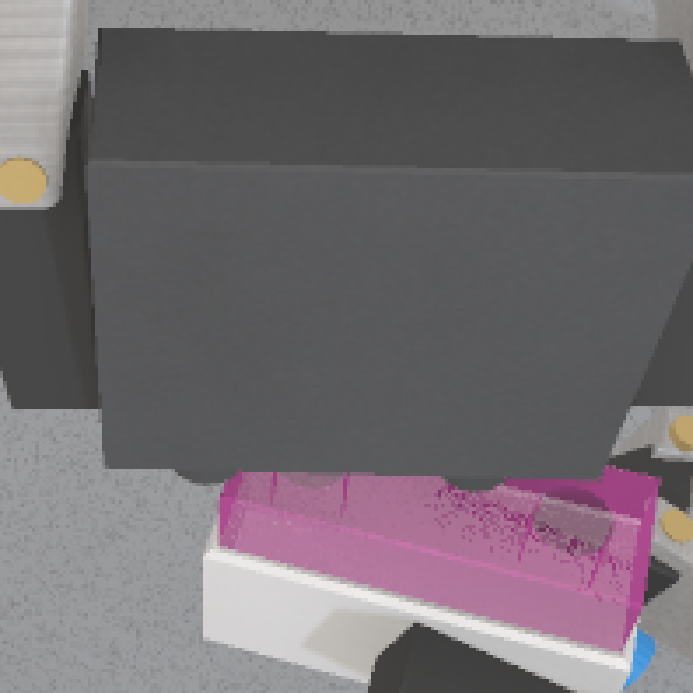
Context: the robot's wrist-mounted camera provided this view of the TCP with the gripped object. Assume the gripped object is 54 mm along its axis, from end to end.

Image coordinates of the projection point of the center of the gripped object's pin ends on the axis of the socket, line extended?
(442, 477)

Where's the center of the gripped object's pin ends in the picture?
(338, 459)

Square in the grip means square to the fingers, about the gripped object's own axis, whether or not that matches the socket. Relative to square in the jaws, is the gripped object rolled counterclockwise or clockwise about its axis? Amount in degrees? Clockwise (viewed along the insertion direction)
0 deg

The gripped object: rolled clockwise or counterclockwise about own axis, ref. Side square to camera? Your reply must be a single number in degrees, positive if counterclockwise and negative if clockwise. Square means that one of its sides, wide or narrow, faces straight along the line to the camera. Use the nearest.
10

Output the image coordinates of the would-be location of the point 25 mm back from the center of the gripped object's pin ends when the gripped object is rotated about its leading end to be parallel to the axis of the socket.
(356, 319)

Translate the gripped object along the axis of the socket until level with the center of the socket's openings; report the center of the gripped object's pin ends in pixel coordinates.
(337, 469)

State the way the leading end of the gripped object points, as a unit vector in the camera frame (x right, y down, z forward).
[-0.01, 0.63, 0.78]

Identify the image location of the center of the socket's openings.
(440, 487)

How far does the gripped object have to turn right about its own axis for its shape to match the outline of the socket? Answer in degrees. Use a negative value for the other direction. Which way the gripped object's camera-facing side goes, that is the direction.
-16

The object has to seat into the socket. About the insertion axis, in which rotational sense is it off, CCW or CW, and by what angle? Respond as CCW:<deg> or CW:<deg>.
CCW:16

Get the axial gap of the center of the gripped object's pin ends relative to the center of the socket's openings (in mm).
1.9

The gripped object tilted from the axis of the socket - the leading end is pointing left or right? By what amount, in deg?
1 deg left

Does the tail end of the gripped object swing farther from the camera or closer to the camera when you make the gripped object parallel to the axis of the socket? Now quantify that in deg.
1 deg closer

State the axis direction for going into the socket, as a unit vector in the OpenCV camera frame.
[0.01, 0.62, 0.79]
